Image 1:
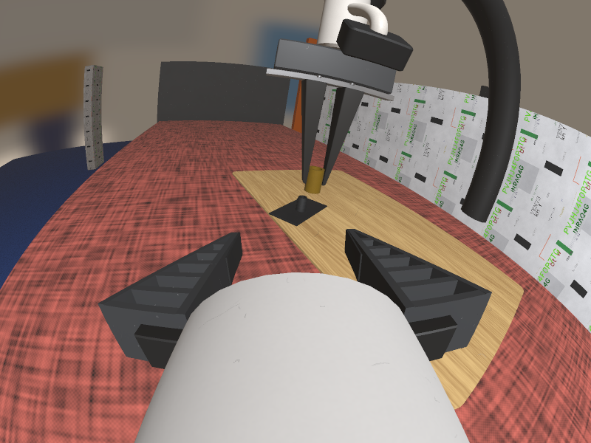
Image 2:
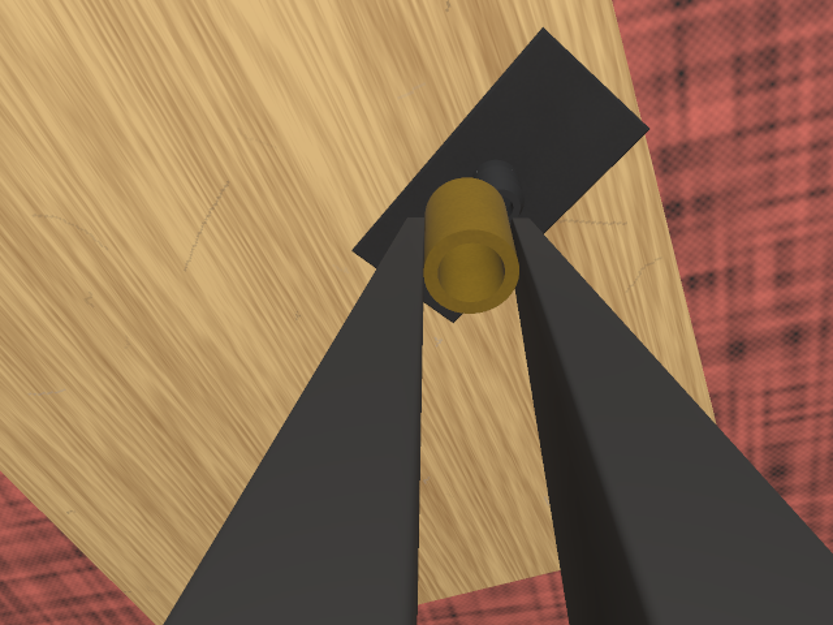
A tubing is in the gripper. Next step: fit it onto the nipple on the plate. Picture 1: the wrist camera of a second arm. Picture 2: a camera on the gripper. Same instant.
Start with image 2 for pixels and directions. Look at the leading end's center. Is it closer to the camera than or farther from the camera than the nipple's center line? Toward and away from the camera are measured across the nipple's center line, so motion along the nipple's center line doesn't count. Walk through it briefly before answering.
Image 2: leading end at x=465, y=215, nipple at x=500, y=208
Image 1: leading end at x=312, y=190, nipple at x=302, y=196
Let g be the gap along the axis, d the offset away from image 2's camera, and s the offset to the right in image 2
s ≈ -8.2 mm
In image 2 it looks -0.2 mm out along the axis: 0.41 g + 0.91 d + 0.06 s = -0.2
In image 1 it looks 8.6 mm out along the axis: 0.93 g + 0.33 d - 0.15 s = 8.6
Solving: g = 9.3 mm, d = -3.9 mm
=> closer
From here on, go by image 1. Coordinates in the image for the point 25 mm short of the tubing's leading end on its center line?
x=316, y=170
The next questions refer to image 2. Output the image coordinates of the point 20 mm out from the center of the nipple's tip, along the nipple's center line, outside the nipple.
x=507, y=245
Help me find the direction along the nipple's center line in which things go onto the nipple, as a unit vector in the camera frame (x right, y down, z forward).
[0.02, -0.53, 0.85]
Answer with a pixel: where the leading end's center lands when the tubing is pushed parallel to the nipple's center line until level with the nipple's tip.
x=463, y=199
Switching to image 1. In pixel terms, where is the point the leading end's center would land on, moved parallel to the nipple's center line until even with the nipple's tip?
x=310, y=198
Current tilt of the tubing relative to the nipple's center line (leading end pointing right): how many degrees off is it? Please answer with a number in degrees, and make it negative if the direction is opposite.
0
